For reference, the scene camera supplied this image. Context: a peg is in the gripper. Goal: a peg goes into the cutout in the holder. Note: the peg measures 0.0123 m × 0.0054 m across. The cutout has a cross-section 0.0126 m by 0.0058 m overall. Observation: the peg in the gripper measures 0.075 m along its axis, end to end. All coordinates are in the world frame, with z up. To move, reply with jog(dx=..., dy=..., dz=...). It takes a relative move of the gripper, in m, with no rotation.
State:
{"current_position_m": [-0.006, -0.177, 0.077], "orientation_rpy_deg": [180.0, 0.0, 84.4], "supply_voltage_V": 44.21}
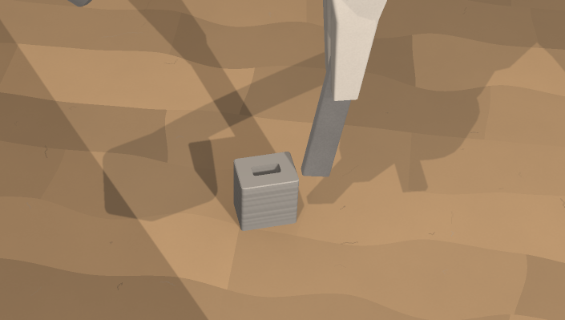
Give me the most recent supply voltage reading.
44.21 V
